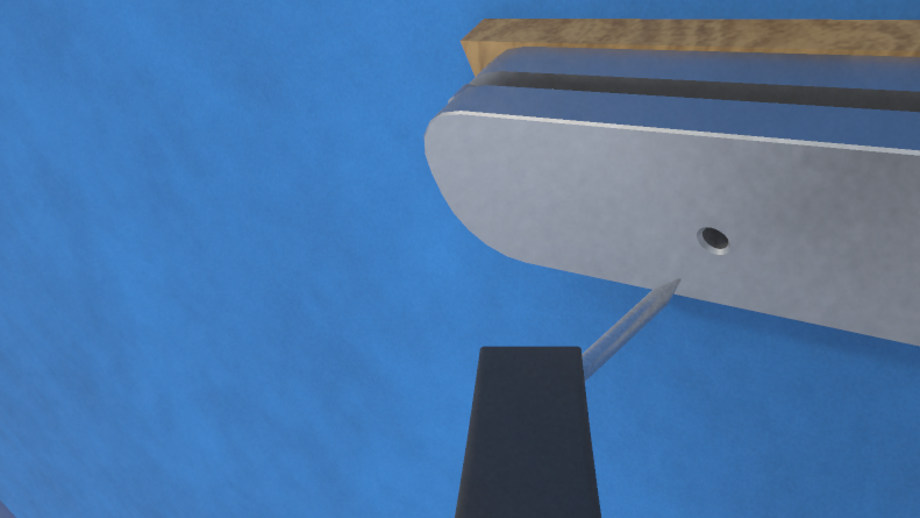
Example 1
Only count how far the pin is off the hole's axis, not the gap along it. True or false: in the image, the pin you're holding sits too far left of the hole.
True
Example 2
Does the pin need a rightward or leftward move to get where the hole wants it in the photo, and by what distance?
Rightward, 1 mm
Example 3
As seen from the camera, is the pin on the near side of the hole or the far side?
near
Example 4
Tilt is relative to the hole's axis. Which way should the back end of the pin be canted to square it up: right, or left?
It should be canted right.
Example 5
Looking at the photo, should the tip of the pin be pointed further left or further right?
It should be pointed further left.
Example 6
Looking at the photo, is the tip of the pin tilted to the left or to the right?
To the right.
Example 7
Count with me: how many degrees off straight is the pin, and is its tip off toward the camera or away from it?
4 degrees, toward the camera.
